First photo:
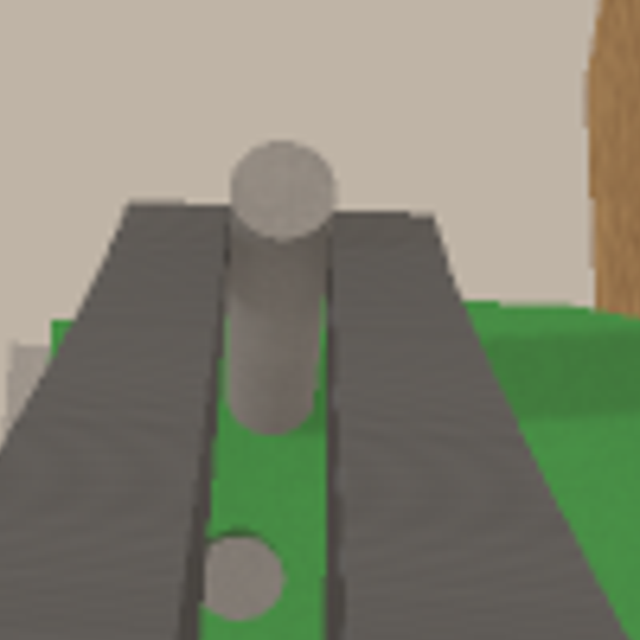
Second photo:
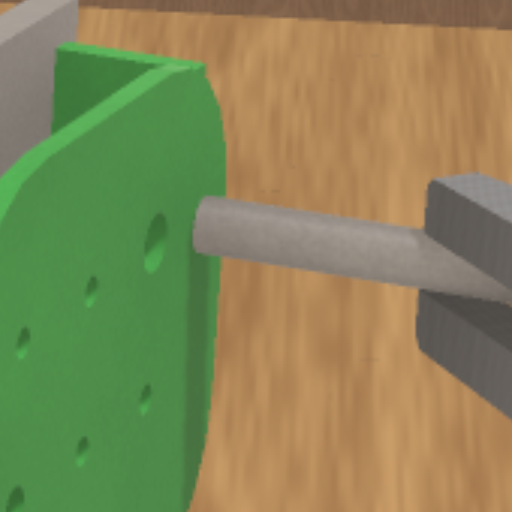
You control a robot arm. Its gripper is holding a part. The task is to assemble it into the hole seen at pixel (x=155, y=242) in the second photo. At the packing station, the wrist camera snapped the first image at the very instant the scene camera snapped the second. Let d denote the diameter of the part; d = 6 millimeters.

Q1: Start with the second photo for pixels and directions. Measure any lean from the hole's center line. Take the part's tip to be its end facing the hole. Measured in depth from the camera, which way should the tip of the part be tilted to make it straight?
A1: Away from the camera

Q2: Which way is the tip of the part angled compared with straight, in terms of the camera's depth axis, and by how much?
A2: Toward the camera, 3°

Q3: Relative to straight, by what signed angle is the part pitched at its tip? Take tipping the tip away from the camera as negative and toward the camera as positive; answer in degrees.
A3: +3°

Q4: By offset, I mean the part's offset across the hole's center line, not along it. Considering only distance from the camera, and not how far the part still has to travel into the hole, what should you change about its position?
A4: Move it closer to the camera

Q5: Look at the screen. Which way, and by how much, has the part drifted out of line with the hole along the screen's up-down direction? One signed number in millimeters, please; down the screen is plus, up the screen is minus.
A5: -3 mm
